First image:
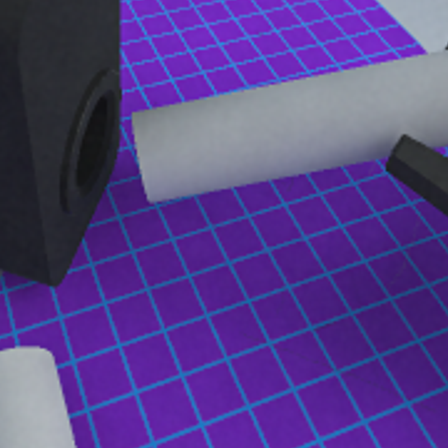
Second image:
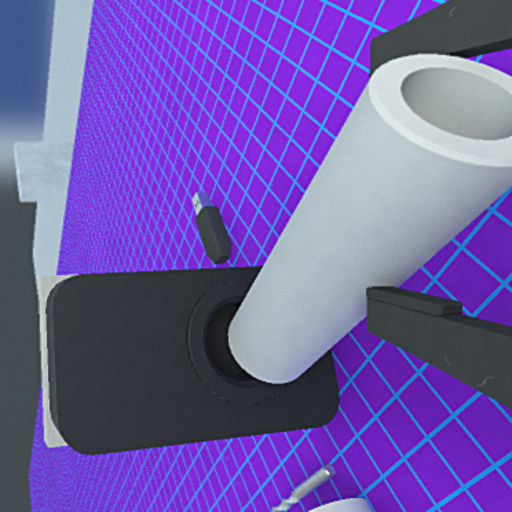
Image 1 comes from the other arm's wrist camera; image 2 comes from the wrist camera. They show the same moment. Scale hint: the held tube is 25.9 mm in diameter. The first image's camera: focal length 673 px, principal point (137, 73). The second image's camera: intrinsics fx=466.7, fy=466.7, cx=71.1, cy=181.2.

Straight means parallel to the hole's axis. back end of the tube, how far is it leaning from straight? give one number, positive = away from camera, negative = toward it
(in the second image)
-16°

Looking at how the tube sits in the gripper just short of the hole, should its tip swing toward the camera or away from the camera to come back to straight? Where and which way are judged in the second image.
Its tip should swing 16° toward the camera.

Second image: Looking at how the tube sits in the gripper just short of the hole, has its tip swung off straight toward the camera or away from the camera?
Its tip has swung 16° away from the camera.

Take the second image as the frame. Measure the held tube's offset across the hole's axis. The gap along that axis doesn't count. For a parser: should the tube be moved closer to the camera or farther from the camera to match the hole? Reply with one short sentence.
It should be moved closer to the camera.

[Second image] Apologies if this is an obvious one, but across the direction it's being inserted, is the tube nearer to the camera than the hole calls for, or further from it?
further

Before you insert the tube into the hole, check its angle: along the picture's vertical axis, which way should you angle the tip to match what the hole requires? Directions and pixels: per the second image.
Up

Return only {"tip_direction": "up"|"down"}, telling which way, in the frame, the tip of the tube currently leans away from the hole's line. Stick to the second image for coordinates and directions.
{"tip_direction": "down"}

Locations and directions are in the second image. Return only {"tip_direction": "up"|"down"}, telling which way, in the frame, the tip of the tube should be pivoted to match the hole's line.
{"tip_direction": "up"}
